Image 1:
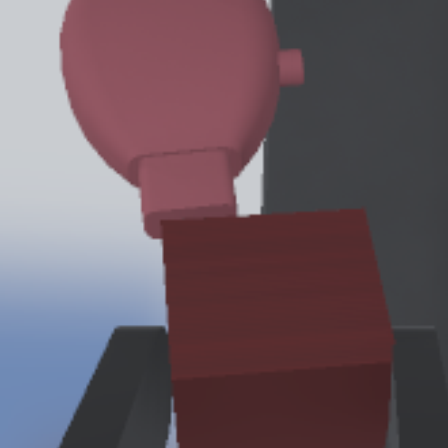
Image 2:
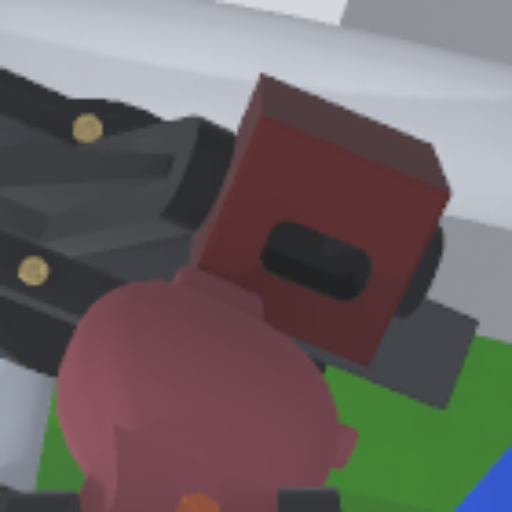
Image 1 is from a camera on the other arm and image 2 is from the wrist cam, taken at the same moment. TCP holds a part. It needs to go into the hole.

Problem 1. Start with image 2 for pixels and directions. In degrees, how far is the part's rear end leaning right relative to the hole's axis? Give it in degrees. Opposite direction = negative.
-1.6
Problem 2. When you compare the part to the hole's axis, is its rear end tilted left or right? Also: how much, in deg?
1.6 deg left
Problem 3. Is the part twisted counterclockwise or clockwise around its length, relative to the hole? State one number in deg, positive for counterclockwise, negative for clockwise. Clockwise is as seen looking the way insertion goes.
-2.7
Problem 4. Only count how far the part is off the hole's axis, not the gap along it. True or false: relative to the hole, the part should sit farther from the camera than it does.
False
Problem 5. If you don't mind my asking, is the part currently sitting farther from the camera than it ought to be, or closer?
farther
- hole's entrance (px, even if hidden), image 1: (268, 267)
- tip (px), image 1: (191, 221)
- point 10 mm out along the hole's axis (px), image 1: (260, 209)
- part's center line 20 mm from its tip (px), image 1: (177, 106)
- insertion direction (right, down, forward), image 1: [0.15, 0.78, -0.61]
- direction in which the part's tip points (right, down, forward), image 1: [0.17, 0.79, -0.59]
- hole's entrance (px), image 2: (316, 261)
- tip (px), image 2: (216, 297)
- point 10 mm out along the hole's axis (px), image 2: (319, 290)
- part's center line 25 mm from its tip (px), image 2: (203, 383)
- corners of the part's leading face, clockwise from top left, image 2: (184, 261), (265, 299), (248, 333), (167, 296)
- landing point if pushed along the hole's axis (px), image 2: (216, 297)
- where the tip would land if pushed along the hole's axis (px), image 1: (191, 223)
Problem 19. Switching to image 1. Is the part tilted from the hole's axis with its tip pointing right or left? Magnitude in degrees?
1.1 deg right
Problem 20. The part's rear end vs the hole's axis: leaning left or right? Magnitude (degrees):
1.1 deg left
